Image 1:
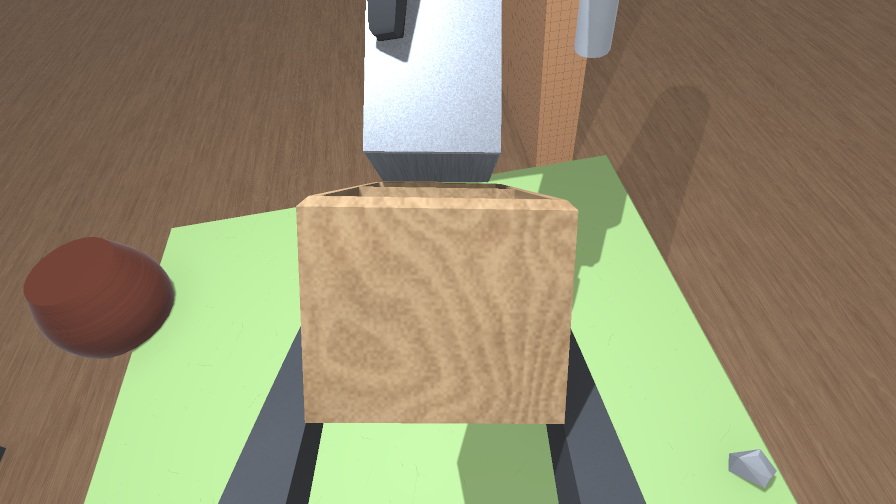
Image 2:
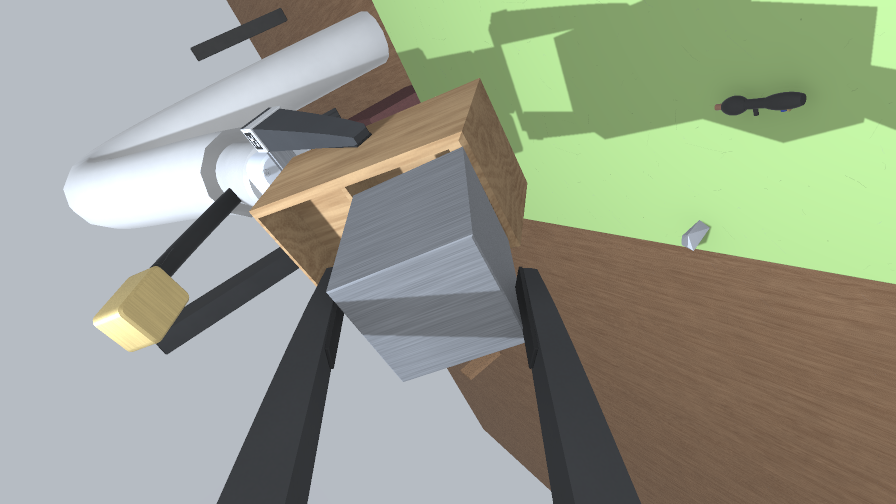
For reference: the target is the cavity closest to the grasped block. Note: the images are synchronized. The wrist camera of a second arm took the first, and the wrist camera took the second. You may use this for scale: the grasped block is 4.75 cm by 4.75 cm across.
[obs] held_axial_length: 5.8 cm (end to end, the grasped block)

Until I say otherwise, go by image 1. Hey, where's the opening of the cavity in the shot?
[437, 185]
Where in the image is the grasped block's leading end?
[434, 169]
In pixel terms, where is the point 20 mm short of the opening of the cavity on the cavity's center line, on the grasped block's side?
[438, 131]
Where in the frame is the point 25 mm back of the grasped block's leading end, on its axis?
[434, 107]
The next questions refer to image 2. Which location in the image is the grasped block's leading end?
[433, 218]
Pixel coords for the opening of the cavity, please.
[423, 216]
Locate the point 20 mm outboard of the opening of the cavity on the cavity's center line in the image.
[412, 247]
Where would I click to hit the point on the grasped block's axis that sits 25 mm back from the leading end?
[433, 254]
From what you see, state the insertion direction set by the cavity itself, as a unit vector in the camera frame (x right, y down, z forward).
[0.19, -0.67, 0.72]
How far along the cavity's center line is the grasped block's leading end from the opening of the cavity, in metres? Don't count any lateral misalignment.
0.006 m
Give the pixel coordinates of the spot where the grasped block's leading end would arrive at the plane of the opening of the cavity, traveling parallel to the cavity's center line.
[436, 209]
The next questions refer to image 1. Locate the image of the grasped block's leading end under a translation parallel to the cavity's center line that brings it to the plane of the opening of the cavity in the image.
[433, 184]
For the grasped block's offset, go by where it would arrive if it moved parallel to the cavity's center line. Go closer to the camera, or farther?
Closer.
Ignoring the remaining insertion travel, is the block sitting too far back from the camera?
Yes.
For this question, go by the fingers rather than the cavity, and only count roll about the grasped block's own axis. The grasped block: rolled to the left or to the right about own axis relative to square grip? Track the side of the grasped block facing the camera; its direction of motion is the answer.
Right
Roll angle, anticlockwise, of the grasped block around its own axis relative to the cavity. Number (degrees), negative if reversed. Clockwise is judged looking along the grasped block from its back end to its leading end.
-1.4
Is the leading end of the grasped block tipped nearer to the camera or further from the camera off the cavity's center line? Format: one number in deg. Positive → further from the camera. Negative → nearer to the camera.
-13.4
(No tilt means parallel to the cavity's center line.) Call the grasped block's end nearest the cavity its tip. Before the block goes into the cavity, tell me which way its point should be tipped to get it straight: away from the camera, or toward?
Away
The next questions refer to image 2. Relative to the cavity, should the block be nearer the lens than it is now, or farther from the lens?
Farther
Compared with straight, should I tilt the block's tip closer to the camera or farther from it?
Closer to the camera.
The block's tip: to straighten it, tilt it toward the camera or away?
Toward, by 9.4°.
